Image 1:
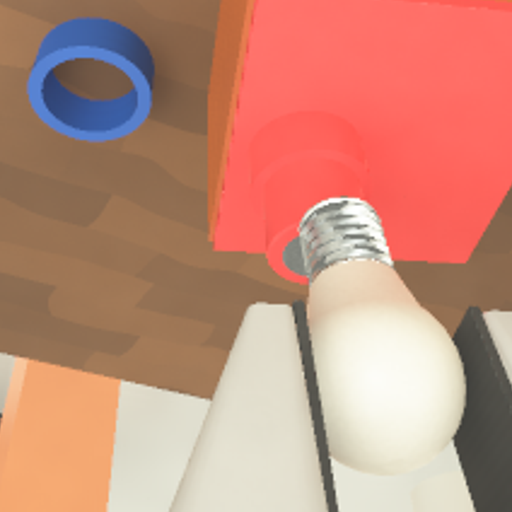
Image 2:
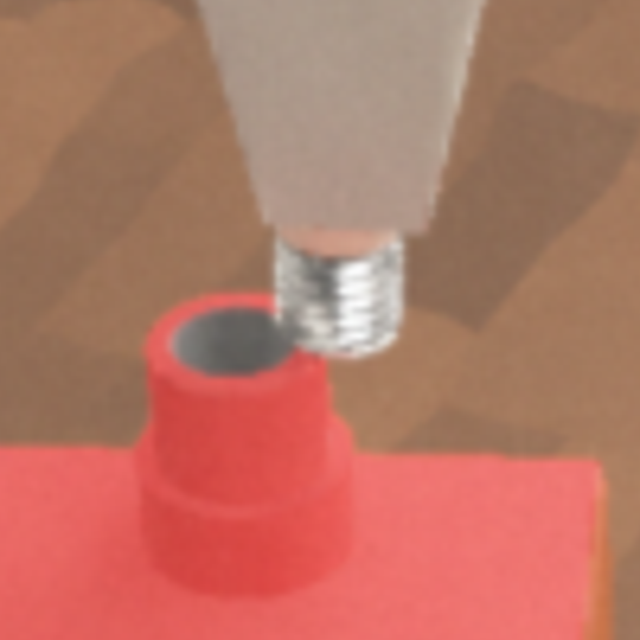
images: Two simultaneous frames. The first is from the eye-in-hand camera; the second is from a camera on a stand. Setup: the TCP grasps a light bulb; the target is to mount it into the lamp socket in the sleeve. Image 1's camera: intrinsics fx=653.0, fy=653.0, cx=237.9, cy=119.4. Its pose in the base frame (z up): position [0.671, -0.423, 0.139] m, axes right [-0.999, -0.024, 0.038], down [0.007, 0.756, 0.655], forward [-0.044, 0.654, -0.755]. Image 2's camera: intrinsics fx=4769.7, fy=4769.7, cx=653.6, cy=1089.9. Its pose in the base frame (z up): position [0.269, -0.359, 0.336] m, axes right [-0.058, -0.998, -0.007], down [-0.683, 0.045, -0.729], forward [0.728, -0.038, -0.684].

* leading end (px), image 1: [338, 222]
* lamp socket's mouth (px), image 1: [321, 254]
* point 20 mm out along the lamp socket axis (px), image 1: [341, 373]
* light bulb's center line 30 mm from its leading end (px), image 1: [386, 422]
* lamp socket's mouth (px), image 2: [234, 341]
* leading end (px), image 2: [338, 326]
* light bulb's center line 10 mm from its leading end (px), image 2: [339, 238]
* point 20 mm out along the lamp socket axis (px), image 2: [220, 161]
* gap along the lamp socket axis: 2.0 mm
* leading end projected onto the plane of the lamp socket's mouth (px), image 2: [339, 344]
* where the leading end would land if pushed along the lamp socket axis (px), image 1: [336, 212]
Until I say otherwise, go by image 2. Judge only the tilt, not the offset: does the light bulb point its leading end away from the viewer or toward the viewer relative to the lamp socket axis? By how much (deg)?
away, 1°
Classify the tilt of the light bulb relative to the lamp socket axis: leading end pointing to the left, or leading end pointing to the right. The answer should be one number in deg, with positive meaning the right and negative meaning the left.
-3
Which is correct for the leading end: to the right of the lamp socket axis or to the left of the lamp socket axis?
right
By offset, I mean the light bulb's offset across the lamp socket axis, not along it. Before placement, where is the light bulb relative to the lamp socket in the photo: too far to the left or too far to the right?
It's too far to the right.
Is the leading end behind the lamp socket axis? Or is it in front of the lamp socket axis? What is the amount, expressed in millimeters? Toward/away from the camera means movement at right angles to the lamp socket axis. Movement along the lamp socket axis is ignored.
in front, 1.5 mm
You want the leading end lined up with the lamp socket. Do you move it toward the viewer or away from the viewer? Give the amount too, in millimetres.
away, 1.5 mm
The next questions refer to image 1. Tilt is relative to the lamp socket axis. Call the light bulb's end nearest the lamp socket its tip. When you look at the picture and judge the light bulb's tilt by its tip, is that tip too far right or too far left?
The tip is too far left.
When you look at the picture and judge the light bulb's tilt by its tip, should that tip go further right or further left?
The tip should go further right.
